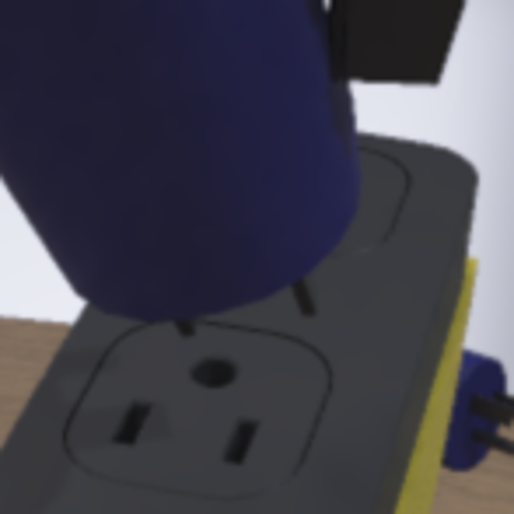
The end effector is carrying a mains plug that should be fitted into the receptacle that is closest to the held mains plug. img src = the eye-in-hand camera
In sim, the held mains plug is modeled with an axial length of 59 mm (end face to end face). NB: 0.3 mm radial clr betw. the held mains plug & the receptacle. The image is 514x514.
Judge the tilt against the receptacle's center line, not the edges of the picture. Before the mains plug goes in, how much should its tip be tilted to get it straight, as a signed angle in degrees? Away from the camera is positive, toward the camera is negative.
-14°
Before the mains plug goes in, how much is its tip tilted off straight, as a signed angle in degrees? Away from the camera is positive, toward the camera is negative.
+14°
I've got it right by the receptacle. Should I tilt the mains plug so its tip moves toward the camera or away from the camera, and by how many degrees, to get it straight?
Tip toward the camera, 14°
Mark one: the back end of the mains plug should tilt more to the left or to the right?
right
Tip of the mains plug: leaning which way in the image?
Right
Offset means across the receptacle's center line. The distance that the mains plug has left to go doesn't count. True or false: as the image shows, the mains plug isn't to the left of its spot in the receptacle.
True
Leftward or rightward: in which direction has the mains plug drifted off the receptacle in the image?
Rightward
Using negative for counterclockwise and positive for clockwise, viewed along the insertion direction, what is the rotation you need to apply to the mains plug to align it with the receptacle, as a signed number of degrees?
+15°
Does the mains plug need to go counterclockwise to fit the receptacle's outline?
No
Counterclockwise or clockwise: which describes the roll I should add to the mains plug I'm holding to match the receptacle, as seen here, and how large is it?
Clockwise, 15°.
